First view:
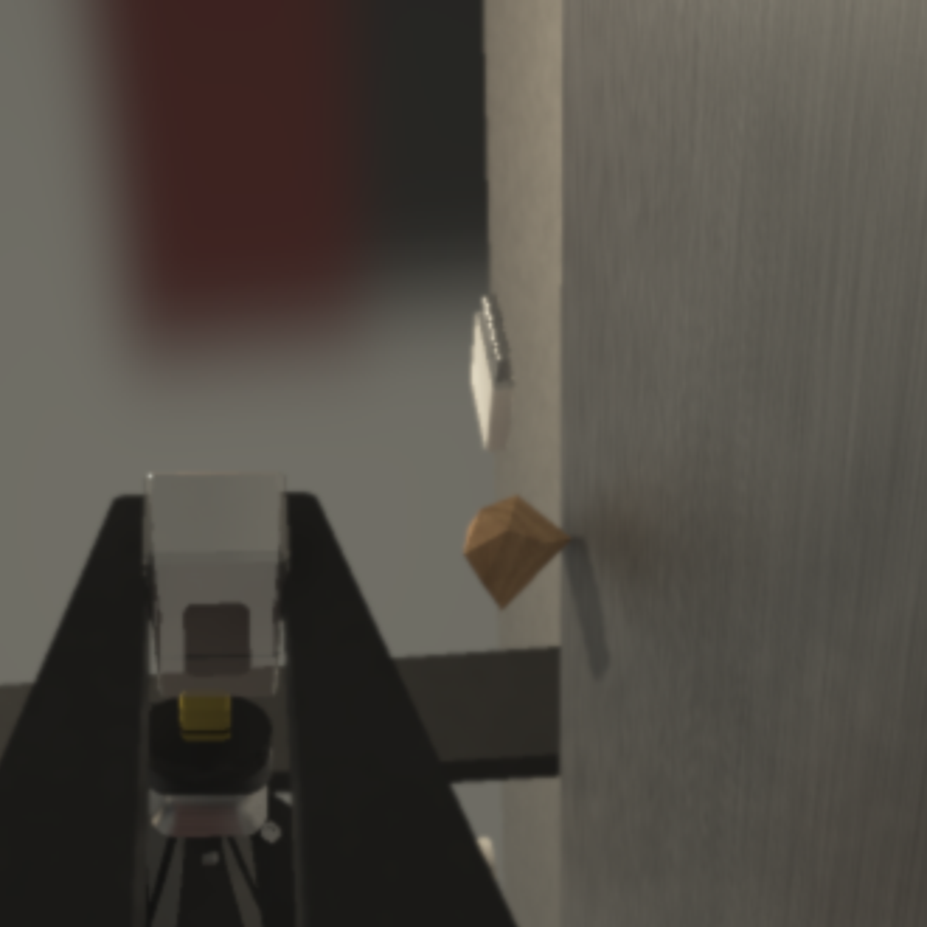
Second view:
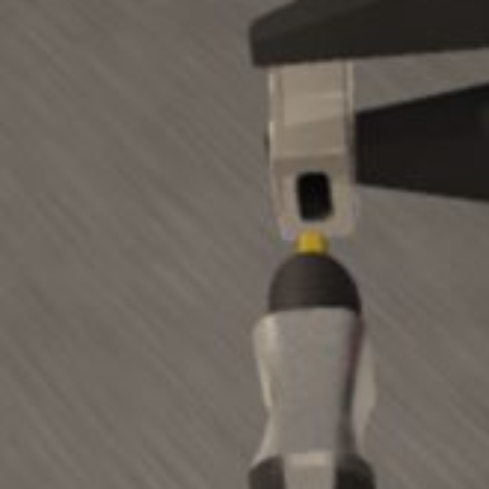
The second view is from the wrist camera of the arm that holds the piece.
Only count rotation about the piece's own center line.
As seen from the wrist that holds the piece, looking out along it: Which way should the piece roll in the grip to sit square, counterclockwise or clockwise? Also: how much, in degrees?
Clockwise, 6°
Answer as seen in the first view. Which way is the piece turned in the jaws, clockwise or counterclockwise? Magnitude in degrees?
Clockwise, 6°
